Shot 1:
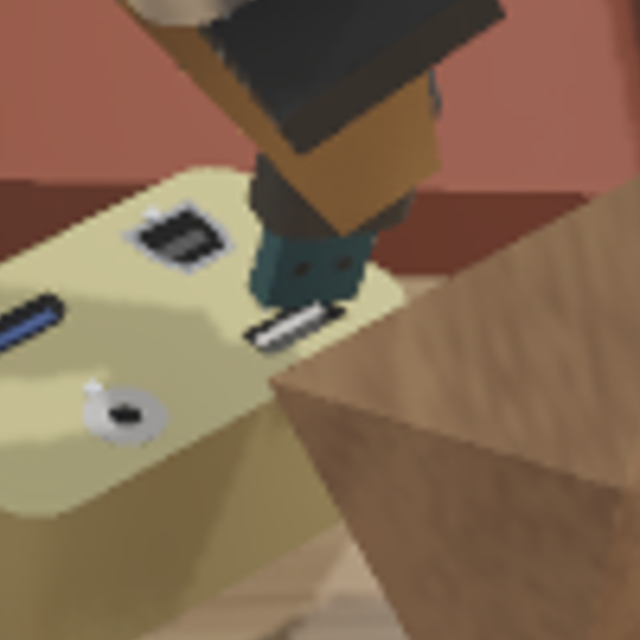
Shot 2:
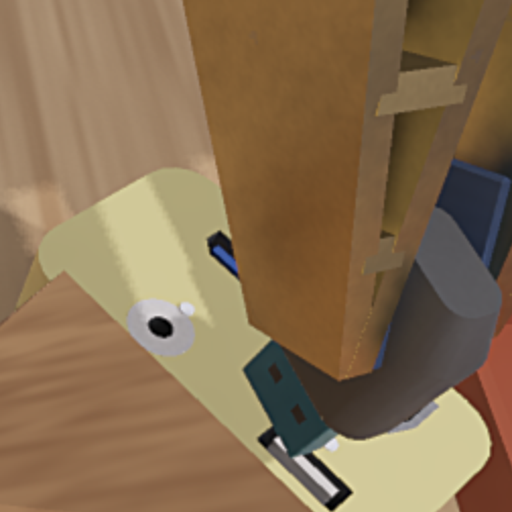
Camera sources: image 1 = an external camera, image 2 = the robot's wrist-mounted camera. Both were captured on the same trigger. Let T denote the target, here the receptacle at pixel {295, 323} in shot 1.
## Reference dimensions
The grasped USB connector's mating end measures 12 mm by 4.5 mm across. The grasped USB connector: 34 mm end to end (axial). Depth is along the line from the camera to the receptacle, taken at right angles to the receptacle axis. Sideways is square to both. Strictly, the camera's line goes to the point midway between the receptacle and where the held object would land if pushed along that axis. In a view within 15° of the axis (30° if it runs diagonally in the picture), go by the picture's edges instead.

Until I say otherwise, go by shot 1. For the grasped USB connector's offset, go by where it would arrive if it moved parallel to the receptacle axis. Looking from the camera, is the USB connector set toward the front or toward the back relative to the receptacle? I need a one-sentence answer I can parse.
It is set toward the front.
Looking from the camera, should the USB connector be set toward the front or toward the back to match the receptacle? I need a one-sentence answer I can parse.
It should be set toward the back.
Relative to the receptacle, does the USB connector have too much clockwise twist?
Yes.
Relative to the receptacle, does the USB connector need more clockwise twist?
No.
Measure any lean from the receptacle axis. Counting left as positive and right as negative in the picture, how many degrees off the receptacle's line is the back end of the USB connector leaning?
-8°
